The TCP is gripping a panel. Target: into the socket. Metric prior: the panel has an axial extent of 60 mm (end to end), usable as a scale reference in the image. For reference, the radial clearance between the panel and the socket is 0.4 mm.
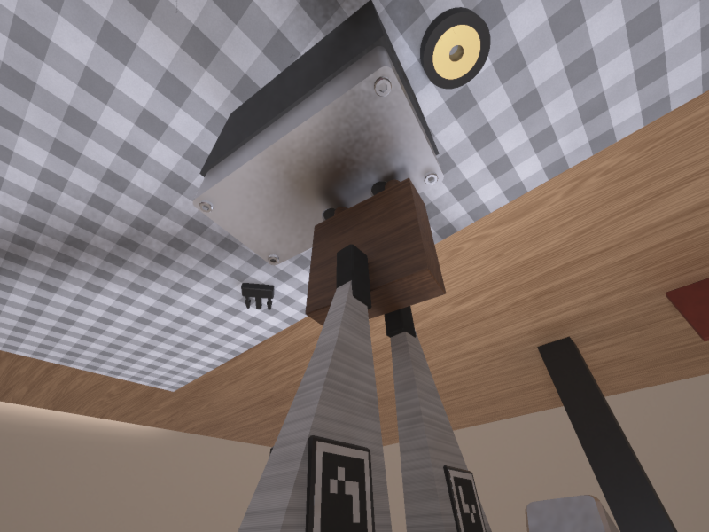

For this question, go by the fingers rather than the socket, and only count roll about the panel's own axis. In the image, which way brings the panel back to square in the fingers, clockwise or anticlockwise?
anticlockwise
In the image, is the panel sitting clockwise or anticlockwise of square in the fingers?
clockwise
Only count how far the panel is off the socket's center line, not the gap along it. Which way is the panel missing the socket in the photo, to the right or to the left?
It's missing it to the right.
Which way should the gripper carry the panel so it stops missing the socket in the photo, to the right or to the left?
It should carry it to the left.
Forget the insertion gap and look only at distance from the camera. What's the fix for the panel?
Move it away from the camera.
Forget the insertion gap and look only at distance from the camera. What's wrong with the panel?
Too close to the camera.
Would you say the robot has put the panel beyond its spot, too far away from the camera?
No
